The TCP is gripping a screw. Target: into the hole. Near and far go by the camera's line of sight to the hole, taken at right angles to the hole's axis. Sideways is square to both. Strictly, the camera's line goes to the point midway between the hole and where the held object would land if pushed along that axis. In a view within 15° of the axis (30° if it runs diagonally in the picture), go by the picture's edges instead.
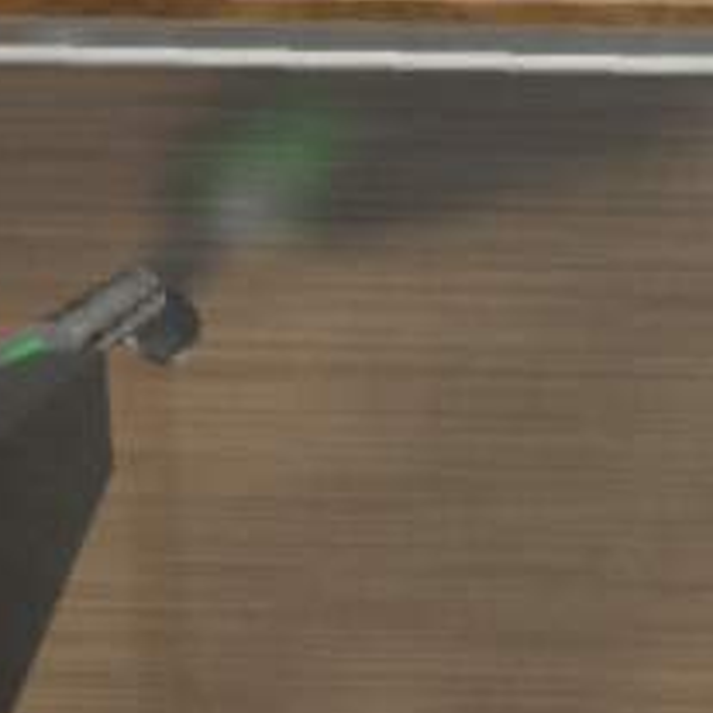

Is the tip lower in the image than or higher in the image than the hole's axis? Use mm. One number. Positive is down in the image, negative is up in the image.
-3
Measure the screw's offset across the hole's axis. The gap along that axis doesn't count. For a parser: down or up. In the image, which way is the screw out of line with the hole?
up
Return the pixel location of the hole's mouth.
(162, 326)
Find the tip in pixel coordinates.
(138, 295)
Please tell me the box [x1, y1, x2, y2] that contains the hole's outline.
[128, 294, 195, 359]
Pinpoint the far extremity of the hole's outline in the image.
(135, 345)
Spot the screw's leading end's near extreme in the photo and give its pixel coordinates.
(161, 280)
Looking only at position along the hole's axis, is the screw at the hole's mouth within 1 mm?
yes
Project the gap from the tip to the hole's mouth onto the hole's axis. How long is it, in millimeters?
0 mm
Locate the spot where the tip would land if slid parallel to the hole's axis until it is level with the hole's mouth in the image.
(139, 295)
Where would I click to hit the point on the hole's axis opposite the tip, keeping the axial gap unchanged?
(161, 327)
